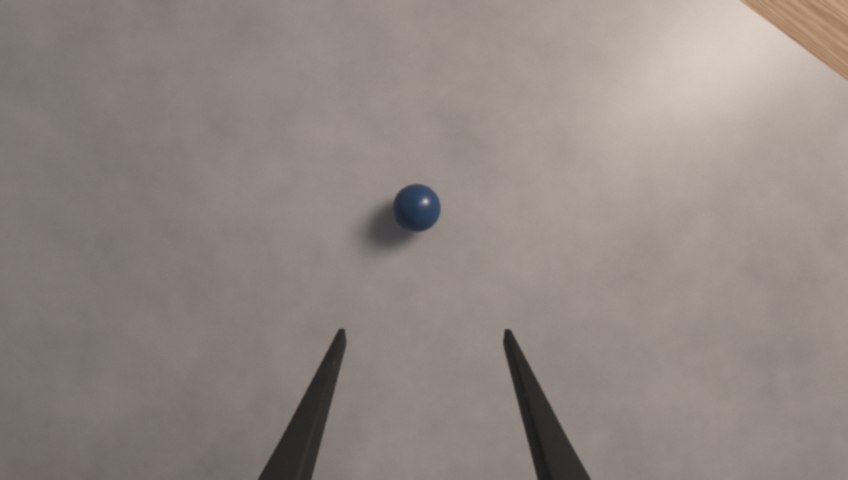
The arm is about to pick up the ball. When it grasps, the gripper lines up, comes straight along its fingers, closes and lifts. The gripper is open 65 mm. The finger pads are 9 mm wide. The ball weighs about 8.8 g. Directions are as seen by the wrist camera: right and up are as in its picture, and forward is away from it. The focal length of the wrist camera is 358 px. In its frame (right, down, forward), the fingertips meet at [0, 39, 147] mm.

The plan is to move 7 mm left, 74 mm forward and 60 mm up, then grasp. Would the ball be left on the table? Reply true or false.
false

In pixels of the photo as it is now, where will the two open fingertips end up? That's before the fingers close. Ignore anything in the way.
[360, 206] and [465, 207]
